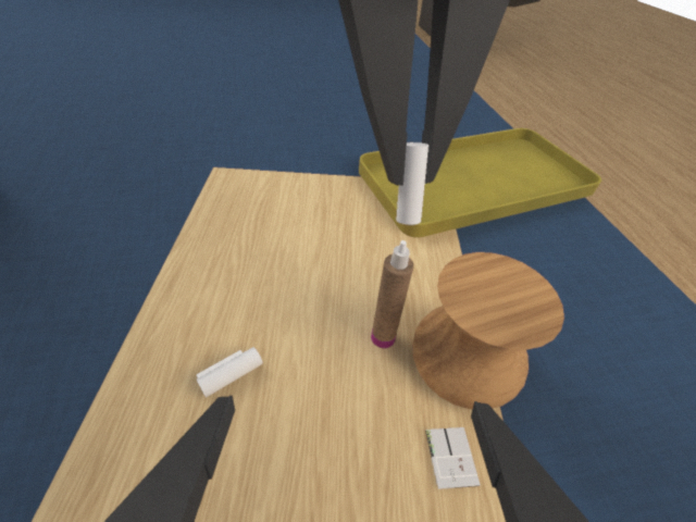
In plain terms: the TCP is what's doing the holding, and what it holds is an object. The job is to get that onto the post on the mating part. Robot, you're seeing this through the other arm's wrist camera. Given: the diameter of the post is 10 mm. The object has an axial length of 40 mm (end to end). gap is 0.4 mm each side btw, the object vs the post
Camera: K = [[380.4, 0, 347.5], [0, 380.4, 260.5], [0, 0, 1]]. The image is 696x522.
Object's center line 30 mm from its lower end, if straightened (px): (418, 173)
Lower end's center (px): (408, 220)
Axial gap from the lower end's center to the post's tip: 11.5 mm
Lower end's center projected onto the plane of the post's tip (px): (405, 236)
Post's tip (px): (403, 242)

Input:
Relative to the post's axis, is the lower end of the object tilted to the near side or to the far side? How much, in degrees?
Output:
Near side, 20 degrees

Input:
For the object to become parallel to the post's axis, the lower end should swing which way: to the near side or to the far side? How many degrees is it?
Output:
Far side, 20 degrees

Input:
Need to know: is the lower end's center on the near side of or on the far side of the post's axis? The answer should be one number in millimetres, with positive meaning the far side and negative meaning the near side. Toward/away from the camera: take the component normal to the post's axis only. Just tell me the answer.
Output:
+5.0

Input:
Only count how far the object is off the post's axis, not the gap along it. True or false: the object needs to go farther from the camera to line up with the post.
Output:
False
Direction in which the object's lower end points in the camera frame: [-0.01, 0.91, 0.42]
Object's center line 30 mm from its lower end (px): (413, 164)
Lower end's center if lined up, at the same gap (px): (406, 226)
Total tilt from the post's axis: 21 degrees
